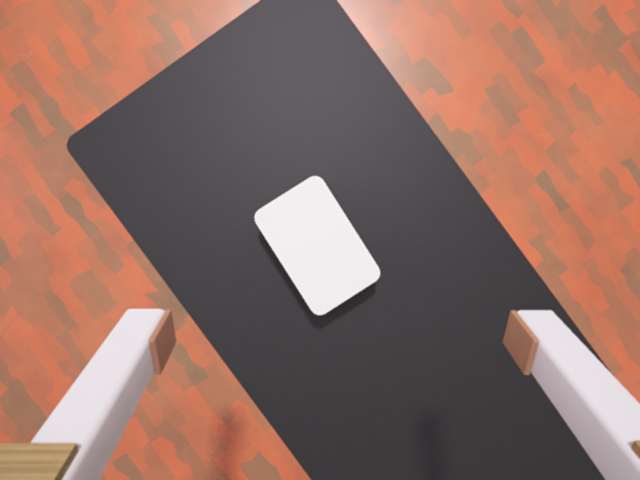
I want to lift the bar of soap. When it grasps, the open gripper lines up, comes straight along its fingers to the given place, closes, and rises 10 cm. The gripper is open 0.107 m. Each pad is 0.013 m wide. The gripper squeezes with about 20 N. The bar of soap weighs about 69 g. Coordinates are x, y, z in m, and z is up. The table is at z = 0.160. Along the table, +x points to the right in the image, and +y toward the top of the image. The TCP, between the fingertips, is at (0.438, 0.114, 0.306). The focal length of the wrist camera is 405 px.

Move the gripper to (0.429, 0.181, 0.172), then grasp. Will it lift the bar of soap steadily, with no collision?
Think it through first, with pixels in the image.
Open fingertips: (230, 183) and (394, 184)
Their height above the table: 0.012 m
Way in: clear.
The fingers overlap it by 0.015 m from their tips.
They meet a corner or a slope.
That's too steep for friction to hold.
Answer: No
